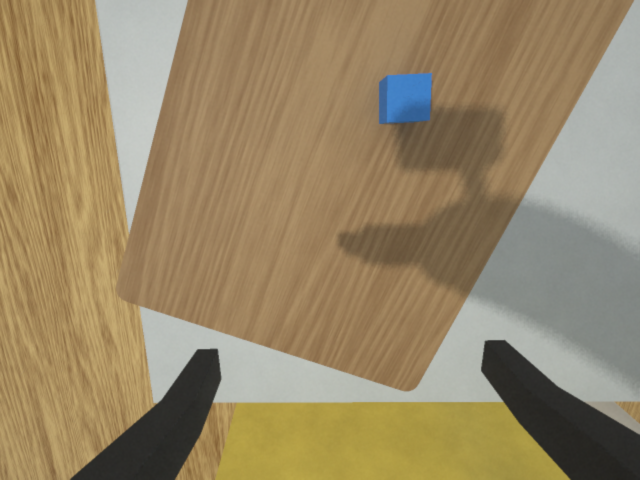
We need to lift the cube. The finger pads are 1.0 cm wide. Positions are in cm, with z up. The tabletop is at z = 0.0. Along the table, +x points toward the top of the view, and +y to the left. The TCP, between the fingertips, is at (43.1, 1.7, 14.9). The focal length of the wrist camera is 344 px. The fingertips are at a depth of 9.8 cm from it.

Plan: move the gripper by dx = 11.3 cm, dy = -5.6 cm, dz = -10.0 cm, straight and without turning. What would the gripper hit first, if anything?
Nothing

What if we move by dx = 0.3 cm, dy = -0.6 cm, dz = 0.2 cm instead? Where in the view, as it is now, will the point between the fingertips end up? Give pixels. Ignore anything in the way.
(375, 354)

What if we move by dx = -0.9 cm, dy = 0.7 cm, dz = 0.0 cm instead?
(328, 386)

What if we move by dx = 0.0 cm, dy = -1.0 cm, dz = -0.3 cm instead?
(385, 353)

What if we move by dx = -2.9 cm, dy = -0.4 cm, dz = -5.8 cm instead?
(345, 336)

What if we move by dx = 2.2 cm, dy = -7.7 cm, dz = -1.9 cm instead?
(585, 263)

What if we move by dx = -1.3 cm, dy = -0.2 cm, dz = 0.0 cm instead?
(359, 396)

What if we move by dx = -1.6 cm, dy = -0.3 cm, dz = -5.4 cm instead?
(343, 317)
